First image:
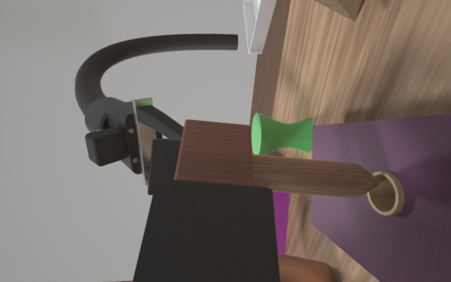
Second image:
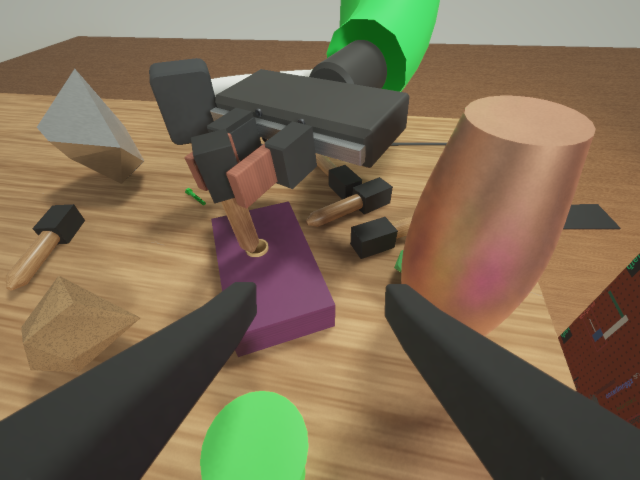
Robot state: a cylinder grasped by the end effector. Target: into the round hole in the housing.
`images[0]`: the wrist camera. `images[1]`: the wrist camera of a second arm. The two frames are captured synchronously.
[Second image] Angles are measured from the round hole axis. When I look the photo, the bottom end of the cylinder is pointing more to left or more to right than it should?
right
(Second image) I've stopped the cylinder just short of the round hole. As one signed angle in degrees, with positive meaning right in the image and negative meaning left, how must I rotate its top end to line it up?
5°
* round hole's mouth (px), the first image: (381, 193)
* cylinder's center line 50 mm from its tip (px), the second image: (230, 194)
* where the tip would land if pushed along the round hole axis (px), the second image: (252, 250)
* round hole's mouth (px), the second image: (256, 246)
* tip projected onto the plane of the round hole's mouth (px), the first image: (375, 182)
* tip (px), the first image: (375, 182)
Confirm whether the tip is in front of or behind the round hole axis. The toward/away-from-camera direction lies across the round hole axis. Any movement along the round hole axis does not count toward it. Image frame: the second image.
in front
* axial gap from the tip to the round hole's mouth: 0.3 mm
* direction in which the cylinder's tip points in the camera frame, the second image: [0.10, 0.67, 0.73]
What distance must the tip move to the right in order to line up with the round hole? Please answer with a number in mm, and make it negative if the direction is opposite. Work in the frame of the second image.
3.4
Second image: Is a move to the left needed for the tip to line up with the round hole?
no
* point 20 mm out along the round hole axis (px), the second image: (251, 225)
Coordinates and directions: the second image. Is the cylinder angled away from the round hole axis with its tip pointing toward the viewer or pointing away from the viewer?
away
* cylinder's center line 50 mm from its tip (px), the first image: (248, 171)
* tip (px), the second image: (252, 250)
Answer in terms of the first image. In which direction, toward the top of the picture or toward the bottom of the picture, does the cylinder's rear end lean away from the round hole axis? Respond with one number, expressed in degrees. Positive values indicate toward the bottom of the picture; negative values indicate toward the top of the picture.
-5
